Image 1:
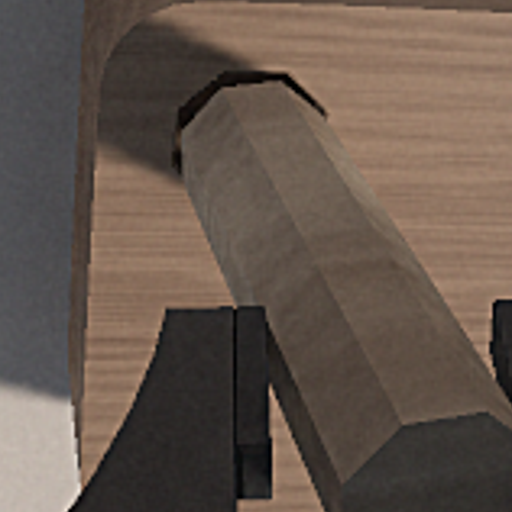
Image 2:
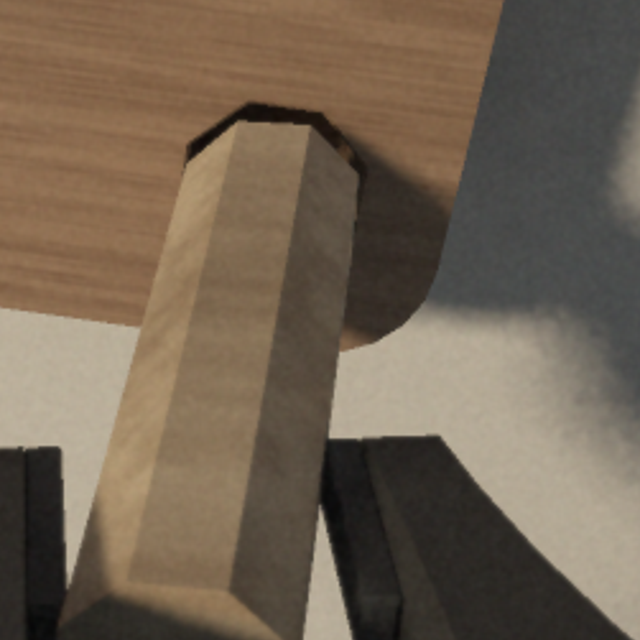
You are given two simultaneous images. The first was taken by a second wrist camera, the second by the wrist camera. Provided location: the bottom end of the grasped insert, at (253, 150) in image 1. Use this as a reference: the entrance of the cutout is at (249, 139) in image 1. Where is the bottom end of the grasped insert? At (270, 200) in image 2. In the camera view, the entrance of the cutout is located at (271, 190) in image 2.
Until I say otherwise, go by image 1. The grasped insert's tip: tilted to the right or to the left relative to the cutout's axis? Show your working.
Tip at (253, 150)
50 mm back along its center line: (416, 453)
If it were straight, that would be at (362, 501)
The difference has a component of 64.9 px to the right
At about 14.66 px/mm, that's 64.9 / 14.66 = 4.4 mm
Its back end leans asin(4.4 / 50) = 5° that way, so its tip points to the left
Answer: left

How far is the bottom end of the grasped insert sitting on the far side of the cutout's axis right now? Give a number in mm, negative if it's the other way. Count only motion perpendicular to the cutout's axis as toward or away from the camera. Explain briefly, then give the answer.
Image 1: tip at (253, 150), cutout at (249, 139)
Image 2: tip at (270, 200), cutout at (271, 190)
Let g be the gap along the axis, d the offset away from image 1's camera, and s the offset to the right in image 1
s ≈ 0.0 mm
In image 1 it looks 1.1 mm out along the axis: 0.5 g + 0.87 d = 1.1
In image 2 it looks 0.8 mm out along the axis: 0.41 g - 0.89 d + 0.21 s = 0.8
Solving: g = 2.1 mm, d = 0.1 mm
Answer: +0.1

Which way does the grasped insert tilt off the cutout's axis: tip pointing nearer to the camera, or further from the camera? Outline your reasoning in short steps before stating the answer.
If it were straight, the grasped insert would be seen about 30° from end-on
It's seen about 28° from end-on
Its back end leans 30 - 28 = 2° nearer to the camera, so its tip points further from the camera
Answer: further

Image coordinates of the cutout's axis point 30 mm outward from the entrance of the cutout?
(305, 318)

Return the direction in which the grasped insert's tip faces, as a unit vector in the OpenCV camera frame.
[-0.21, -0.52, 0.83]

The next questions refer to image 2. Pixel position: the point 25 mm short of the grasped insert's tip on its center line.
(235, 375)

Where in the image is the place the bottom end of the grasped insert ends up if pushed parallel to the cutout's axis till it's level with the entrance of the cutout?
(271, 189)

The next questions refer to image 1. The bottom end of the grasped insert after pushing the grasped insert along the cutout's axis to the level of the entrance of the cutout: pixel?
(250, 139)
